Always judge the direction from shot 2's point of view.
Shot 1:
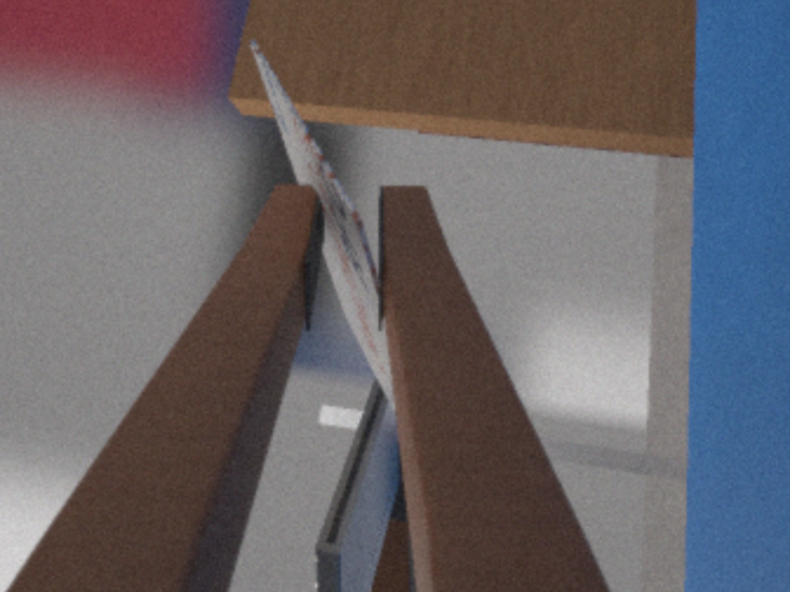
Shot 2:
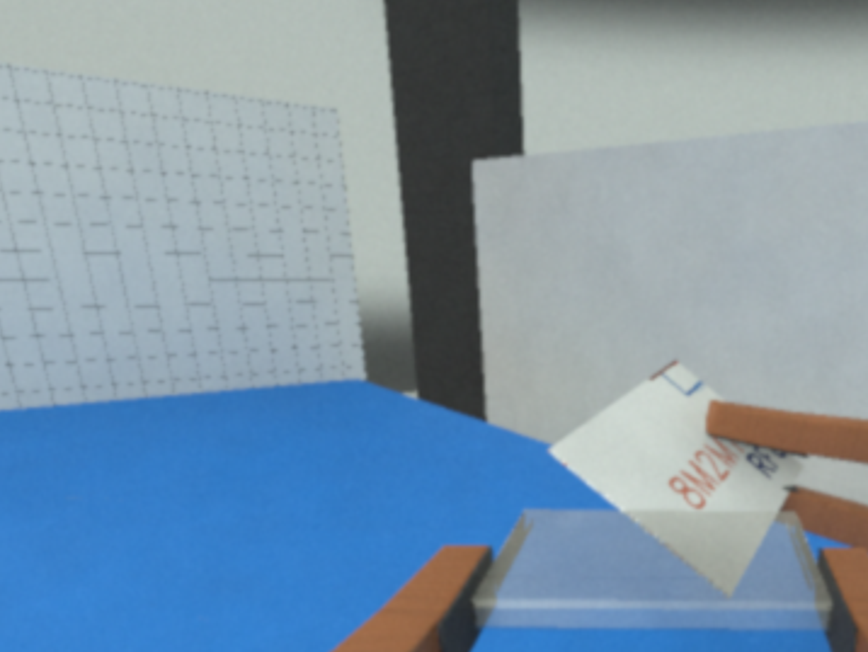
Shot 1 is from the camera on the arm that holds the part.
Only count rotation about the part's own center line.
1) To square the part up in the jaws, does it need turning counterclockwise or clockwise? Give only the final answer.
Counterclockwise
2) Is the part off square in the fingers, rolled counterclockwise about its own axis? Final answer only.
No
